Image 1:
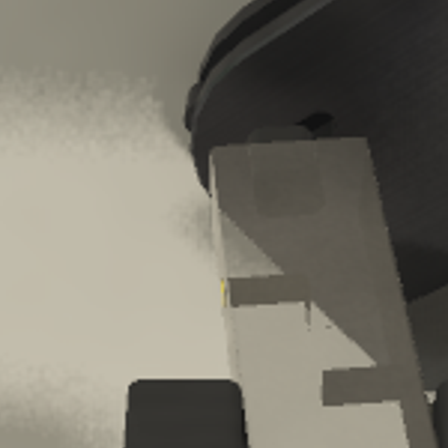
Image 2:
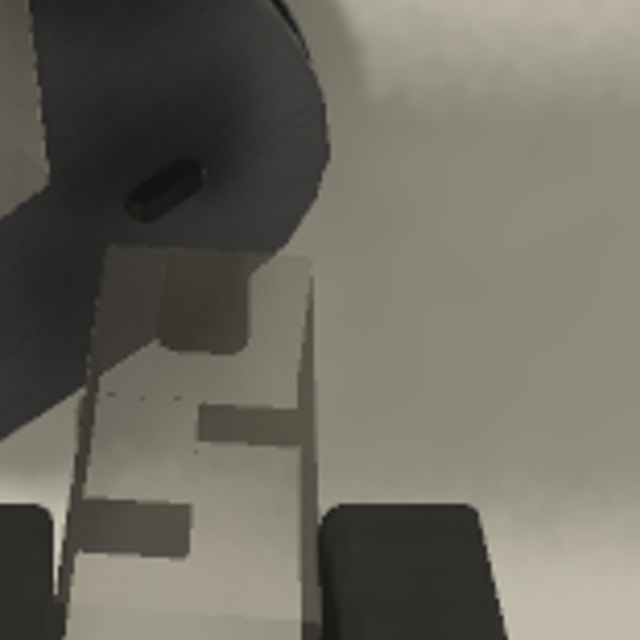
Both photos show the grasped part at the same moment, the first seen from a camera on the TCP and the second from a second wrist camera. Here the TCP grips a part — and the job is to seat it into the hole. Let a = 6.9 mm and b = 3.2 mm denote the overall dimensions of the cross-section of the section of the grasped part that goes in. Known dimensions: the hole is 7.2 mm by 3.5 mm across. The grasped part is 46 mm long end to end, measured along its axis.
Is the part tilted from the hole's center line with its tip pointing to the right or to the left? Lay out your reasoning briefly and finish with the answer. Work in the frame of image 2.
Tip at (206, 267)
30 mm back along its center line: (192, 506)
If it were straight, that would be at (264, 531)
The difference has a component of 65.2 px to the left
At about 15.15 px/mm, that's 65.2 / 15.15 = 4.3 mm
Its back end leans asin(4.3 / 30) = 8° that way, so its tip points to the right
Final answer: Right
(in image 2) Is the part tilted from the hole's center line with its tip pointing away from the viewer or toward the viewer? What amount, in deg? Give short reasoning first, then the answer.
If it were straight, the part would be seen about 36° from end-on
It's seen about 31° from end-on
Its back end leans 36 - 31 = 5° toward the viewer, so its tip points away from the viewer
Final answer: 5° away
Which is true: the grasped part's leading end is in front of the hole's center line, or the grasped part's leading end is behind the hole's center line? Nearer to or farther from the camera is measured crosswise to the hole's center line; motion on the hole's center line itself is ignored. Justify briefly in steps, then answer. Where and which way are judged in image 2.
Image 2: tip at (206, 267), hole at (165, 190)
Image 1: tip at (279, 138), hole at (307, 133)
Let g be the gap along the axis, d the offset away from image 2's camera, and s the offset to the right in image 2
s ≈ 2.0 mm
In image 2 it looks 6.5 mm out along the axis: 0.56 g + 0.83 d - 0.01 s = 6.5
In image 1 it looks 0.5 mm out along the axis: 0.61 g - 0.78 d + 0.18 s = 0.5
Solving: g = 5.5 mm, d = 4.1 mm
Final answer: Behind
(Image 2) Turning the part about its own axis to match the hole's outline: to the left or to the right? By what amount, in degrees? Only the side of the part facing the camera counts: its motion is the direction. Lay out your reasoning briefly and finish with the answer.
Across its tip, its midline runs from (163, 264) to (250, 269)
Matched to the hole, that would run from (171, 288) to (242, 245)
So it's rolled about 39° to the right
Final answer: 39° left
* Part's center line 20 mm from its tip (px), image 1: (304, 282)
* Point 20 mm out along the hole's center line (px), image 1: (301, 260)
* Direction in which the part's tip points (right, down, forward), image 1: [-0.10, -0.82, 0.56]
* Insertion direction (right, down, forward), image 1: [0.06, -0.78, 0.62]
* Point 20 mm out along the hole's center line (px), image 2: (196, 346)
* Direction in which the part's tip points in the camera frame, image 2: [0.10, -0.67, 0.73]
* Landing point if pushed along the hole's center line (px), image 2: (198, 227)
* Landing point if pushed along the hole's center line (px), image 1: (281, 105)
